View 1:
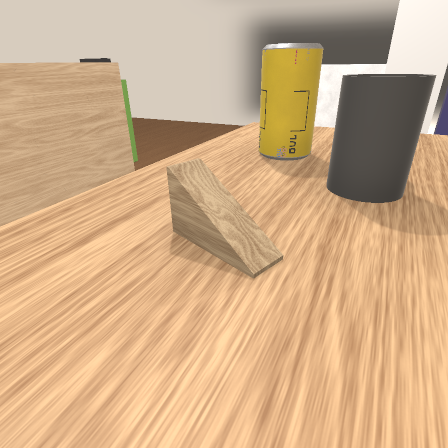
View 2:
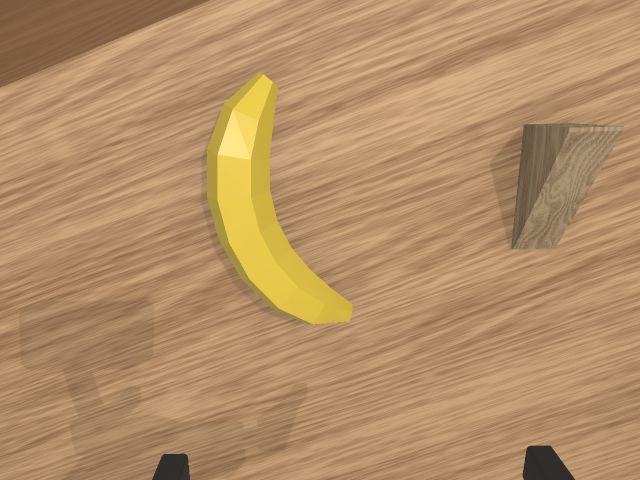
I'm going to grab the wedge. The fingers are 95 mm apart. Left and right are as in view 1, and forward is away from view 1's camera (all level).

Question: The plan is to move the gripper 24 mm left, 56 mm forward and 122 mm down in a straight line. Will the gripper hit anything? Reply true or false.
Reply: false
